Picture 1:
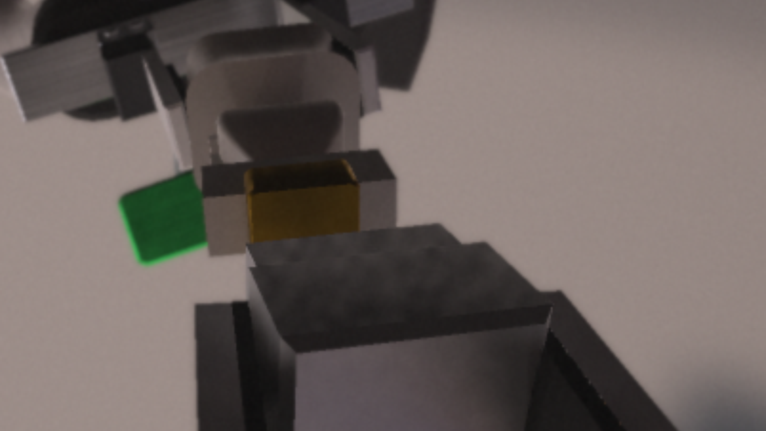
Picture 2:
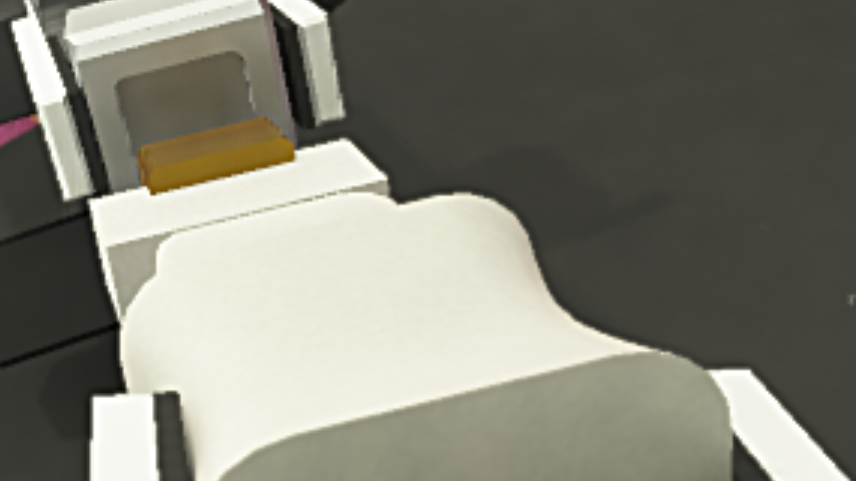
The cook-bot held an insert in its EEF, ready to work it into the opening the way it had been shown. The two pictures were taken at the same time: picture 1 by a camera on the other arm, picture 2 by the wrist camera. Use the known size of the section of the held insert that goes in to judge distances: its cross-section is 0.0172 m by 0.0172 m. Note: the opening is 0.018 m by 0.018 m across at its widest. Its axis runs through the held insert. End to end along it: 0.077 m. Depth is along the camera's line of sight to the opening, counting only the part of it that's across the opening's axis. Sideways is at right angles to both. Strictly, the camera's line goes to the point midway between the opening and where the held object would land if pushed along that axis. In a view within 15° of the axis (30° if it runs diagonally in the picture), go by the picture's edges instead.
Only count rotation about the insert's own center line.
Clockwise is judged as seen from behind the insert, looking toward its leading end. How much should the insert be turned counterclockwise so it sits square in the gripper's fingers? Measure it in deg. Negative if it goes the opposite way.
-8
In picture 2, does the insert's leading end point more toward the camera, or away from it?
away
